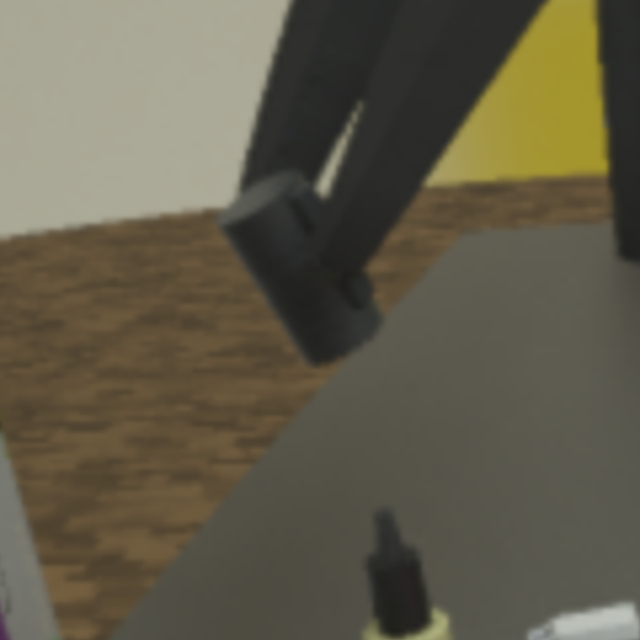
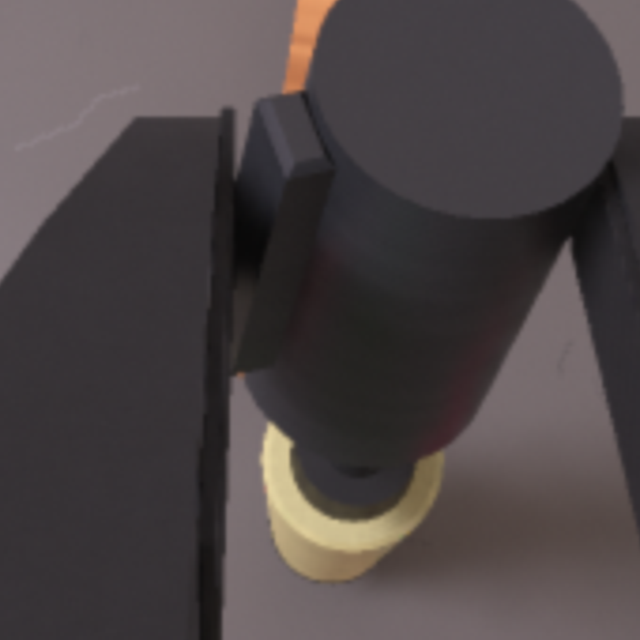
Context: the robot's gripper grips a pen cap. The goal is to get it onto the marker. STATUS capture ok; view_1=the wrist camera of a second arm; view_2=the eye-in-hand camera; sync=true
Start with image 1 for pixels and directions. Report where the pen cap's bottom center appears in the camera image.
(345, 339)

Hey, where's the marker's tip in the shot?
(382, 510)

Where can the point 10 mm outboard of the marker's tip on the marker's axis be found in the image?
(372, 457)

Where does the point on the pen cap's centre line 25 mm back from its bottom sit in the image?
(268, 215)

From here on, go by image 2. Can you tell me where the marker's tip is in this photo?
(361, 433)

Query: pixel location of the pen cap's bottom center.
(363, 350)

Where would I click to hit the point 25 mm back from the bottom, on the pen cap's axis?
(452, 122)

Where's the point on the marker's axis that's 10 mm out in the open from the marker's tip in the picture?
(366, 419)

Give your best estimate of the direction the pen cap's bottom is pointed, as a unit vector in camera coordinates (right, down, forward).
[-0.14, 0.52, 0.84]

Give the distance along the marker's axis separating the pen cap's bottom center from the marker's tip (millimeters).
32.1 mm

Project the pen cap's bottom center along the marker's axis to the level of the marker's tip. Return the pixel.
(348, 408)

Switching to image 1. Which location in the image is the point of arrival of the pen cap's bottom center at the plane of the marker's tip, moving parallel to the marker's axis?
(377, 516)

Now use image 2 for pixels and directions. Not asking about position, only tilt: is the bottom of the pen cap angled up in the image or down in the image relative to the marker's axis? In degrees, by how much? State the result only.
Down, 19 degrees

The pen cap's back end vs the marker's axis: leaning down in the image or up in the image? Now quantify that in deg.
Up, 19 degrees

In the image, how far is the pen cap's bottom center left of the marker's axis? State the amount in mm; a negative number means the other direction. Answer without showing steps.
+0.9

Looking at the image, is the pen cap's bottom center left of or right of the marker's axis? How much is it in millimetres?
Left, 0.9 mm

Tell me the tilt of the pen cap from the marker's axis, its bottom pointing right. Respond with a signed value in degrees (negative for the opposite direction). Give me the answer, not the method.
-8

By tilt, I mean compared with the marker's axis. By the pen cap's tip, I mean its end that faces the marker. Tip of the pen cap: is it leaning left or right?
Left.
